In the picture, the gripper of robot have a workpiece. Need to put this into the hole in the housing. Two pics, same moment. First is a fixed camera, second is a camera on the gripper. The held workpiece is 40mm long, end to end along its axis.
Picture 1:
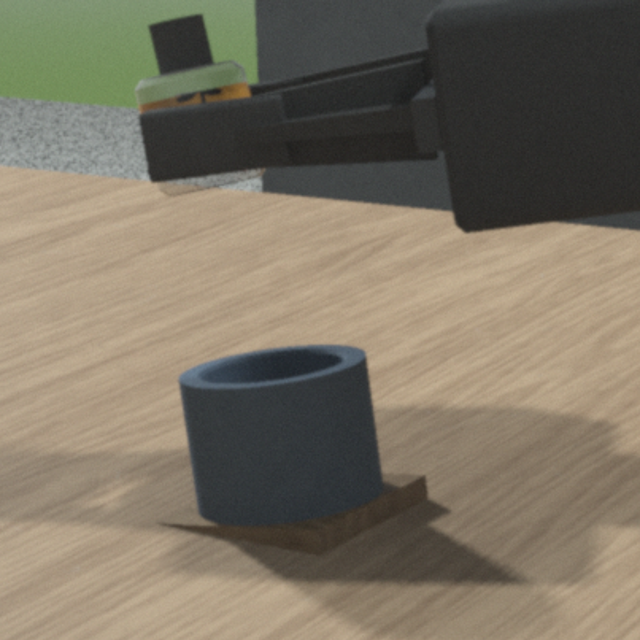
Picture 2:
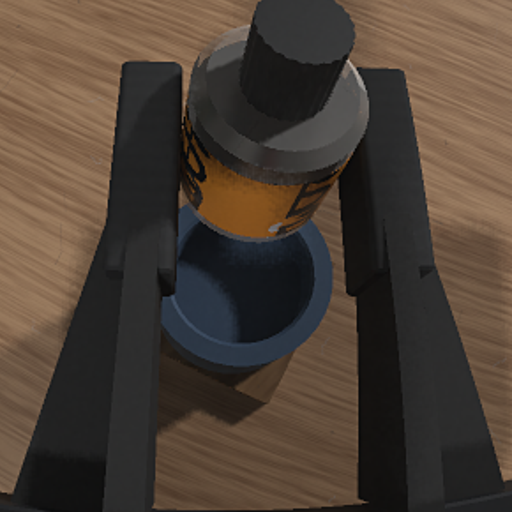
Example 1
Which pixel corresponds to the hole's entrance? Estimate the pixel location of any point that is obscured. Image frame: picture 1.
(272, 365)

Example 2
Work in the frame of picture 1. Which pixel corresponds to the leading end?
(215, 186)

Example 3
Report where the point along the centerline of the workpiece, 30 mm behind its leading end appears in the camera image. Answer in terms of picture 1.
(185, 61)

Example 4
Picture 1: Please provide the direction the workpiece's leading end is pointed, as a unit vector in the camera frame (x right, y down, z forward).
[0.21, 0.97, 0.14]

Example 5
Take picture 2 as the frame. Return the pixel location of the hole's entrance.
(241, 273)

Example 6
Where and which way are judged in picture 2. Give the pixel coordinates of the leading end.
(249, 178)

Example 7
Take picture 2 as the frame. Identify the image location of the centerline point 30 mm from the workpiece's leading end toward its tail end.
(288, 73)

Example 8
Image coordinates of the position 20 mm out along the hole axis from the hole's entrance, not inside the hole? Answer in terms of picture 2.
(249, 253)

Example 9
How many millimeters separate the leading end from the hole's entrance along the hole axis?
45 mm

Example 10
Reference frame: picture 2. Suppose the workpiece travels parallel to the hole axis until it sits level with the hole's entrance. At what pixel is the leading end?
(231, 245)

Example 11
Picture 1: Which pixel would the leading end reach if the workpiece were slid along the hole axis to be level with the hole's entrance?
(241, 370)

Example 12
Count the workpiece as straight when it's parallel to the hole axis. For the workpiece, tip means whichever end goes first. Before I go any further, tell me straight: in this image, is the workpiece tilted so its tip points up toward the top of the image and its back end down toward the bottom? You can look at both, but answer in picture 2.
No

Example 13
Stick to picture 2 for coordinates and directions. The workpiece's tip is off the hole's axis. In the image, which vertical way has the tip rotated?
Down

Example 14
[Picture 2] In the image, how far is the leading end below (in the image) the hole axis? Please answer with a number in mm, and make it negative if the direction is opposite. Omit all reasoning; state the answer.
-7

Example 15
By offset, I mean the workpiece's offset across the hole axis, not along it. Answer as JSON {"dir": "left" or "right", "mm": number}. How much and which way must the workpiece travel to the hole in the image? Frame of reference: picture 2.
{"dir": "right", "mm": 2}

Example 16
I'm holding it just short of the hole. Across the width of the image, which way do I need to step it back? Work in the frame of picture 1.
To the right.

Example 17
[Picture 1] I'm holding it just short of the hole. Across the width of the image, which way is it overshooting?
To the left.
